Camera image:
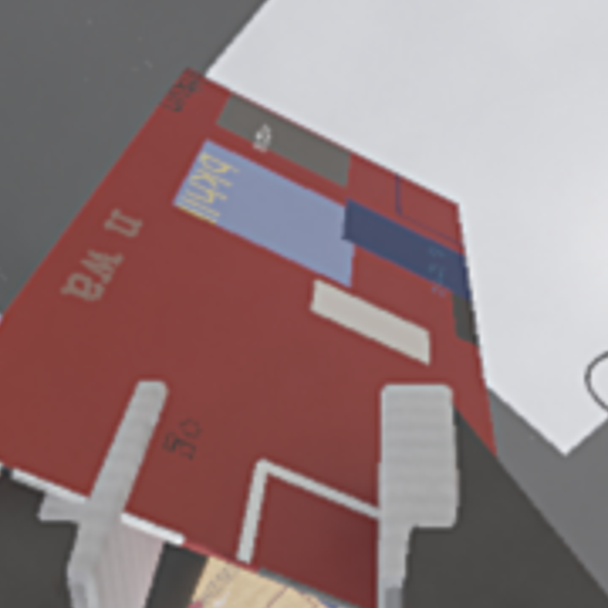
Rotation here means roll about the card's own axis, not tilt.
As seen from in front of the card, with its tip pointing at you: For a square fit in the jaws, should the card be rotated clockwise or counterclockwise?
Clockwise
